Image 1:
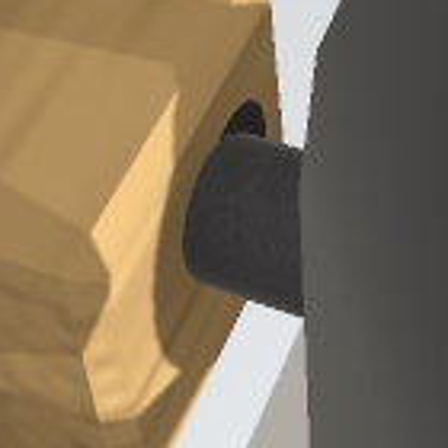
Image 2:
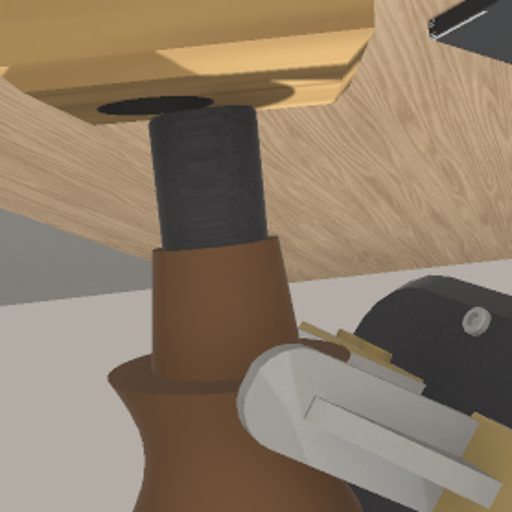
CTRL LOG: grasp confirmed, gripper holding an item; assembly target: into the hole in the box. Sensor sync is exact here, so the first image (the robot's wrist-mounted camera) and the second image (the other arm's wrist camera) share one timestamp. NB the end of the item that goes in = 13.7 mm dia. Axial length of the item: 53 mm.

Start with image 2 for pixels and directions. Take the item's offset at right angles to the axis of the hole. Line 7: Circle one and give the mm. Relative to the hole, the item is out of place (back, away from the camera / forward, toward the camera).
Back, away from the camera, 2 mm
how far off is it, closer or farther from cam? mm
farther, 2 mm
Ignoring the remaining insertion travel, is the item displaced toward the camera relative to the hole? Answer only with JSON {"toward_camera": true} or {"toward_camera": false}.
{"toward_camera": false}
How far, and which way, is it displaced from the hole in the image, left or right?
6 mm right
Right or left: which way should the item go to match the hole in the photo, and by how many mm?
Left, 6 mm
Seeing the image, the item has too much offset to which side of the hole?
The right
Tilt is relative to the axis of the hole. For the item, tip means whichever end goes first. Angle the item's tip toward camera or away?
away
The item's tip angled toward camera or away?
toward
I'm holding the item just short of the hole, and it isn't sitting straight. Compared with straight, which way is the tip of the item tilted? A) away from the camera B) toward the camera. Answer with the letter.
B
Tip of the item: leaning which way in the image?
Left
